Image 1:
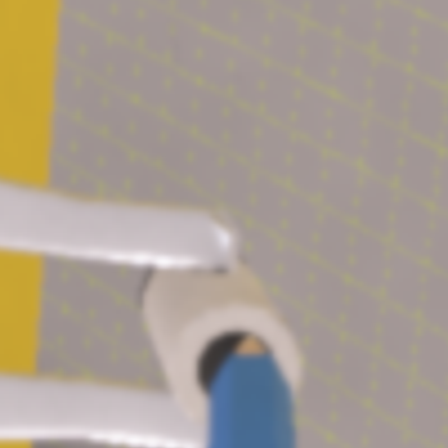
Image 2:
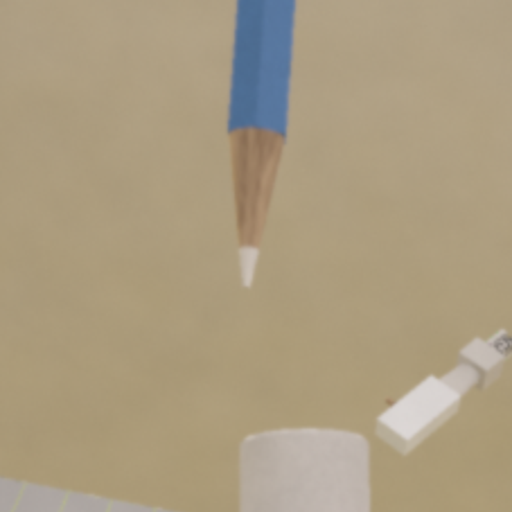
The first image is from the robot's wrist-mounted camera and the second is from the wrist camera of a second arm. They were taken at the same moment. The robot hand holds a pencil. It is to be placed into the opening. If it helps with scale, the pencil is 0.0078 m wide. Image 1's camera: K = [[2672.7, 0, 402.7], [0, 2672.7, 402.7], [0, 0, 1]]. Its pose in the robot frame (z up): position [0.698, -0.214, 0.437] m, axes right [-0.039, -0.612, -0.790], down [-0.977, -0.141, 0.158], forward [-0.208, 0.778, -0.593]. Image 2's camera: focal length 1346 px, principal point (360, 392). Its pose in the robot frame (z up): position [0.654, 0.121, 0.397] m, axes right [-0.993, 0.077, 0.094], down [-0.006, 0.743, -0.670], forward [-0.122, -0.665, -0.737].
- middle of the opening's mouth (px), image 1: (236, 370)
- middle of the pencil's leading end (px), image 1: (250, 340)
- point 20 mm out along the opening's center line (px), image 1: (255, 407)
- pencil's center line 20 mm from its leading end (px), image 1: (251, 393)
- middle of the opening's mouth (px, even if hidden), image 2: (304, 441)
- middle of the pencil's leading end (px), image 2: (246, 287)
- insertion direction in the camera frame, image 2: [0.02, 0.97, -0.23]
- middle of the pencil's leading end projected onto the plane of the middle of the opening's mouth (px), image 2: (246, 441)
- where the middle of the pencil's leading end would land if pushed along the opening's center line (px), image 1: (233, 310)
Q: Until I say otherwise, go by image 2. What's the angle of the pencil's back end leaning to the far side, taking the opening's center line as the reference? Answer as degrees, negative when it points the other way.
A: -5.7
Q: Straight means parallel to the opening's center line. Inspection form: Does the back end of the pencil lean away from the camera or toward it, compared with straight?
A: The back end leans 5.7° toward the camera.
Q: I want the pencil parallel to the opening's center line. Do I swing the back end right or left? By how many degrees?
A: 4.3° left
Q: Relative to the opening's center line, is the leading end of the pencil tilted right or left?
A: left
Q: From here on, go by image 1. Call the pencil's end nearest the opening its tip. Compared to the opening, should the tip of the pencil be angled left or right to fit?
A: Left.
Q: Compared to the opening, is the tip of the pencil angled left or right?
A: Right.
